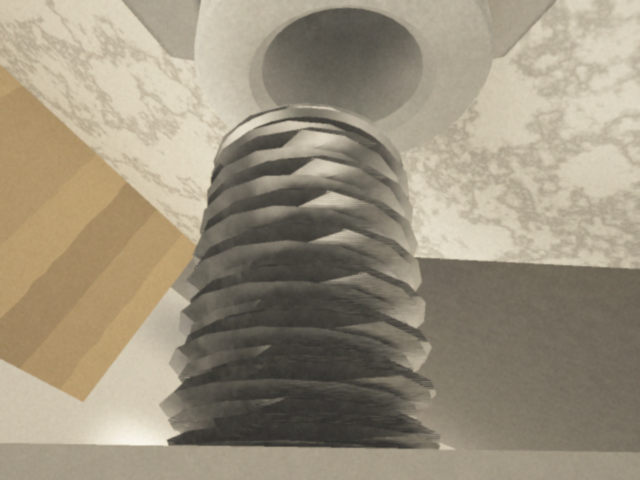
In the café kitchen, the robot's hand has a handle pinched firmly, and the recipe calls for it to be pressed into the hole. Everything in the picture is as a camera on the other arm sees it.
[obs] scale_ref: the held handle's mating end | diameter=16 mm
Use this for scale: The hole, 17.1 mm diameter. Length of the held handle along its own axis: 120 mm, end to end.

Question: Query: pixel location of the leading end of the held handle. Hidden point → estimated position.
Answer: [309, 175]
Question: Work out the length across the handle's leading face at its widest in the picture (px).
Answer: 176
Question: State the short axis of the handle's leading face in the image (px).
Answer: 121
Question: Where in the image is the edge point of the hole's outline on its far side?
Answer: [340, 136]
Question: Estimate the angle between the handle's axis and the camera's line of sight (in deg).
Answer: 47
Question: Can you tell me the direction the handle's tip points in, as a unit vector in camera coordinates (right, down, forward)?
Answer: [0.01, -0.83, 0.56]
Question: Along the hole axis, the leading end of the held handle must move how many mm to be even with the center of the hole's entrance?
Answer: 14 mm
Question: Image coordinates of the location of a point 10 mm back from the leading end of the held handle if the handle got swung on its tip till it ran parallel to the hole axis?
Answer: [308, 291]
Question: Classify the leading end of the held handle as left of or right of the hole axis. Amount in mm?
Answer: 3 mm left
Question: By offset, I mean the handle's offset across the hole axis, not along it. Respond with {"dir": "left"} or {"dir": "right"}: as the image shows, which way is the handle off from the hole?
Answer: {"dir": "left"}
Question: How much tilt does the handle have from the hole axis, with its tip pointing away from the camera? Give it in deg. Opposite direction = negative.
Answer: 11
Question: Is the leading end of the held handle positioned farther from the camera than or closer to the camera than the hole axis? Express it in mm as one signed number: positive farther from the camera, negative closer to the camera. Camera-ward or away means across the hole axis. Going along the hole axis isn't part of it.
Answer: -5
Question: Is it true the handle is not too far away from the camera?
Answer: Yes
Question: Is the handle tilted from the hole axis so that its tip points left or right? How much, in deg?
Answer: 1 deg right
